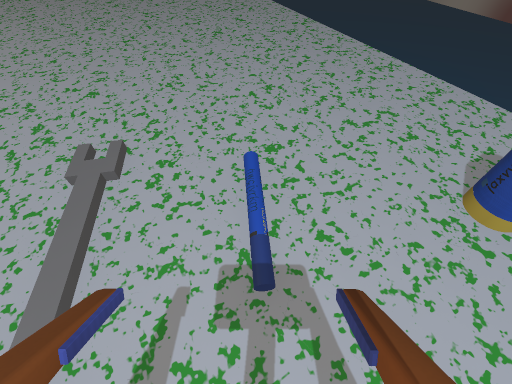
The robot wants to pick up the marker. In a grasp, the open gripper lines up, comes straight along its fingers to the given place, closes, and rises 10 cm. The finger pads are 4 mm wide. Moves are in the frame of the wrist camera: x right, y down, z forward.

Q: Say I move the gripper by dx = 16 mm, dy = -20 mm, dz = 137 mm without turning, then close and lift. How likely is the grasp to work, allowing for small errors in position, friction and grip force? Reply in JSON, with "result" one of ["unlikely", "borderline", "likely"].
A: {"result": "likely"}

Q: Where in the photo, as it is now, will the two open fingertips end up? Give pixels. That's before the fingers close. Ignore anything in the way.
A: [223, 208] and [303, 208]
